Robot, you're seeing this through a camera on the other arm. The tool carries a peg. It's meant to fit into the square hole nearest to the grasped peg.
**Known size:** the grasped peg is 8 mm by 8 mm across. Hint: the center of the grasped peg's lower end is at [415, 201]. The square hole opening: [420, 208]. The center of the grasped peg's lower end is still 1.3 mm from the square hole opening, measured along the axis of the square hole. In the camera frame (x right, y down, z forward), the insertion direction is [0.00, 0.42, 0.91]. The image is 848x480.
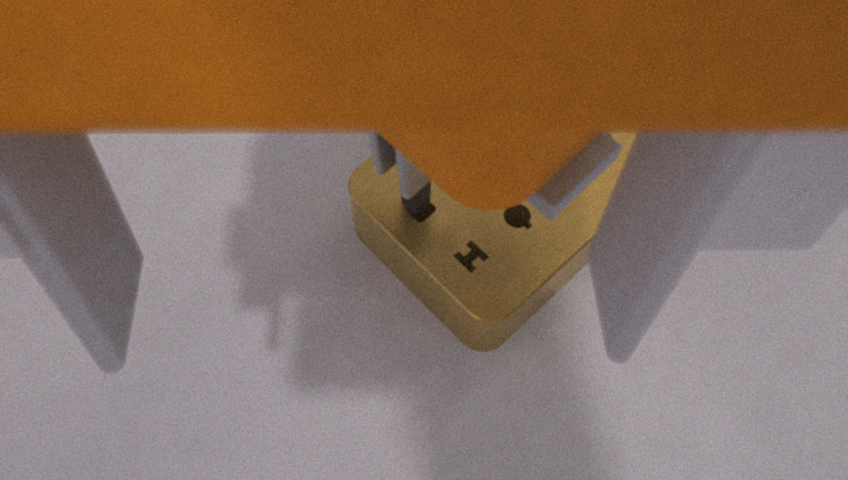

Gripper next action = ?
Shift the peg 1.7 mm right and 2.0 mm toward the camera. Then push it straight in.
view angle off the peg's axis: 28°
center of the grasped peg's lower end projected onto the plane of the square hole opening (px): [415, 203]
